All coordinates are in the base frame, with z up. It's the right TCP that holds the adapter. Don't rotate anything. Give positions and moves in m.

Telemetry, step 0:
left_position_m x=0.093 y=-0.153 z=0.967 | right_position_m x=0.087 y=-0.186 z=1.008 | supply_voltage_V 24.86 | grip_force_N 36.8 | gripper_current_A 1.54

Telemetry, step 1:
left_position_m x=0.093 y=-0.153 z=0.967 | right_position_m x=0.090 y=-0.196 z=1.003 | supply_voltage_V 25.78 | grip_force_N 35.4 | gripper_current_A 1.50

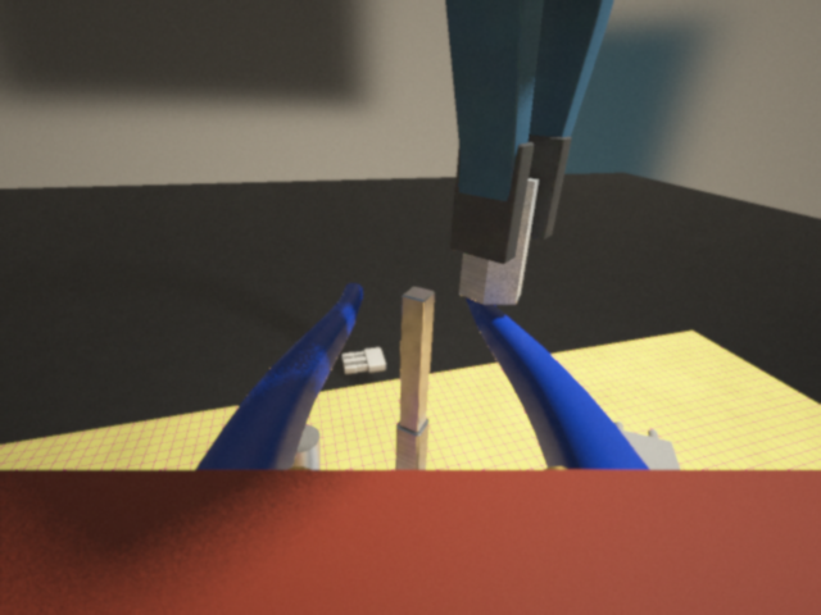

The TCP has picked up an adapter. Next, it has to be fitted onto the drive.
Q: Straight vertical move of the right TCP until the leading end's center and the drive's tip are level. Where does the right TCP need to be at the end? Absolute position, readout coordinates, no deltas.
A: x=0.090 y=-0.196 z=1.001

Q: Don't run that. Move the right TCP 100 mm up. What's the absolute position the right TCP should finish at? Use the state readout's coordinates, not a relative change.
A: x=0.090 y=-0.196 z=1.103
